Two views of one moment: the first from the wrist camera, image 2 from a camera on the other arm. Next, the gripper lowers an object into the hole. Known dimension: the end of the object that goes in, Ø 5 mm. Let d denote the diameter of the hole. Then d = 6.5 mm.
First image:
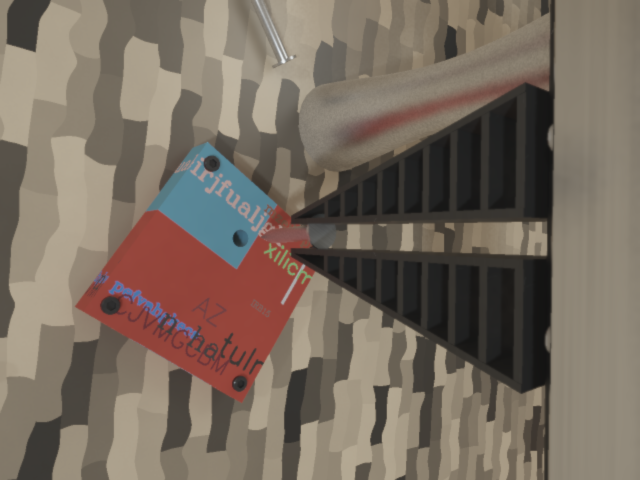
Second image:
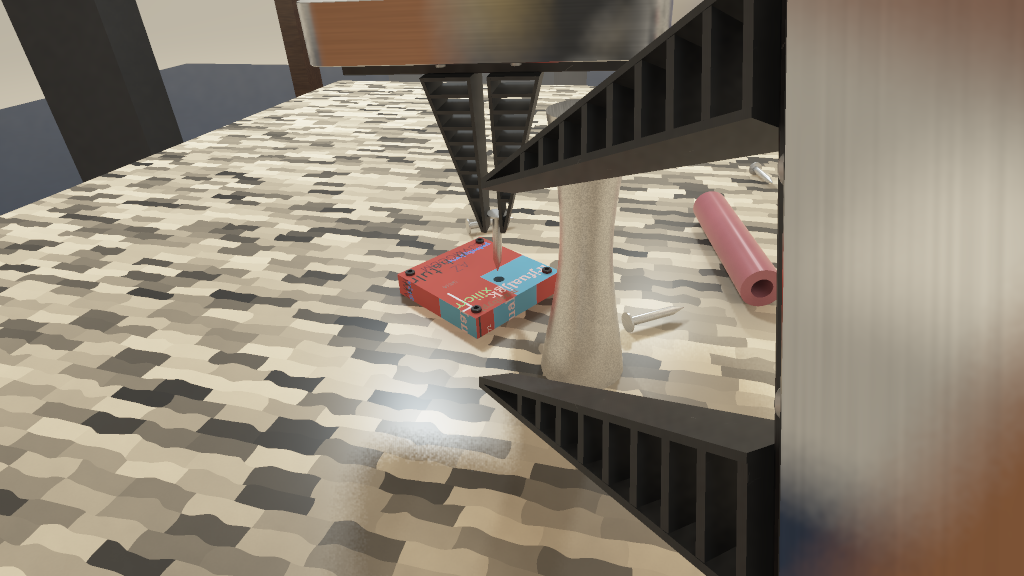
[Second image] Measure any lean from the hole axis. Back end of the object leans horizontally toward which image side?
Right

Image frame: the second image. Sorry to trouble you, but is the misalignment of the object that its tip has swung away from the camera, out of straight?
Yes

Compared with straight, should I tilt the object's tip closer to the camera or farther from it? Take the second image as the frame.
Closer to the camera.

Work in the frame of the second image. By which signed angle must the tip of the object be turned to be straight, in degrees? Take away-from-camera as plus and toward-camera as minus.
-2°

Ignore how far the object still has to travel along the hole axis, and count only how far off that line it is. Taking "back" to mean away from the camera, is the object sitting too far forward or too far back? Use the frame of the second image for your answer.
too far forward

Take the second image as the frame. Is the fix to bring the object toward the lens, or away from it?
Away from the lens, 4.2 mm.

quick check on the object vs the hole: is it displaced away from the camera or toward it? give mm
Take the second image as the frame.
toward the camera, 4.2 mm
